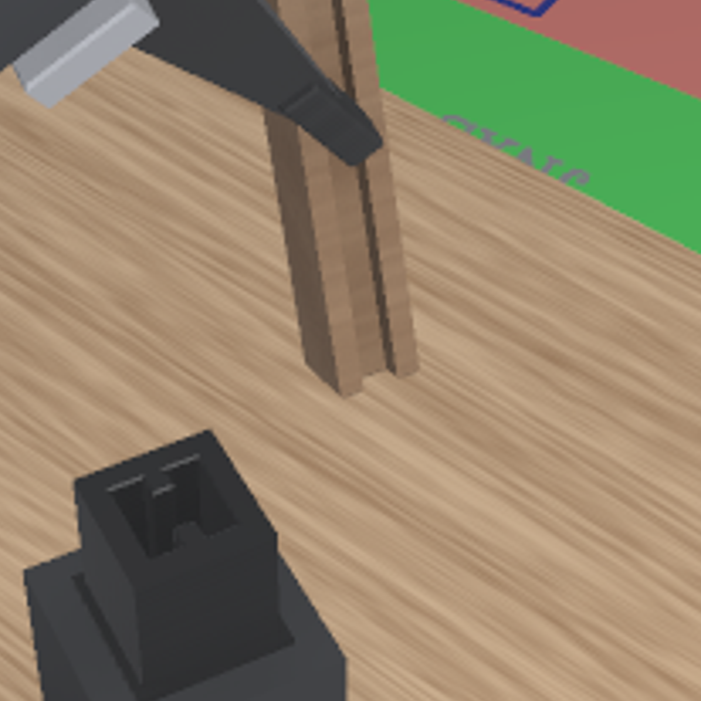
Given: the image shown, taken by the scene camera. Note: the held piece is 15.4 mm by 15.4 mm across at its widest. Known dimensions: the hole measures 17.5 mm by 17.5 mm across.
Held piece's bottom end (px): (362, 370)
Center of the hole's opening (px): (173, 506)
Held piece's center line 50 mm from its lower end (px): (322, 110)
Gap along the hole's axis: 19 mm
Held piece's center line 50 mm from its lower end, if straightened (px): (367, 159)
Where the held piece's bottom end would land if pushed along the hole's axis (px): (360, 441)
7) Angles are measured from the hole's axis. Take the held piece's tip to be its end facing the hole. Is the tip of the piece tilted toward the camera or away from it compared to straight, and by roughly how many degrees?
Toward the camera, 19.2°
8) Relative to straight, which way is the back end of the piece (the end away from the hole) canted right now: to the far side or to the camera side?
Far side
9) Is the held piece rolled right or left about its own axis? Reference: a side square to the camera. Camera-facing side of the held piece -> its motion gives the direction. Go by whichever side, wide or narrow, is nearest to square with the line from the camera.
Right
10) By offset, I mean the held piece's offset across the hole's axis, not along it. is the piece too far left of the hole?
no
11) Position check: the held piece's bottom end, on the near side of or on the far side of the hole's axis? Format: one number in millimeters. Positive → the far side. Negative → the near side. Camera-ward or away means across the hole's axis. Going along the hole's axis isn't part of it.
15
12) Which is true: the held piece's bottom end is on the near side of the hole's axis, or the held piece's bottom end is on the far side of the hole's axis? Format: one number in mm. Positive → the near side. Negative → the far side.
-15
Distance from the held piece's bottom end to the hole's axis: 37 mm
